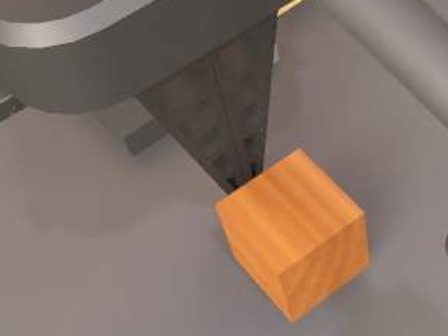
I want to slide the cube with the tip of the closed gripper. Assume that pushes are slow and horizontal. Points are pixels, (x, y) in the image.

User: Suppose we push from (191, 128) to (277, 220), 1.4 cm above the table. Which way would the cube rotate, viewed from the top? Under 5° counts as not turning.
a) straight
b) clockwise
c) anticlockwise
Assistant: a
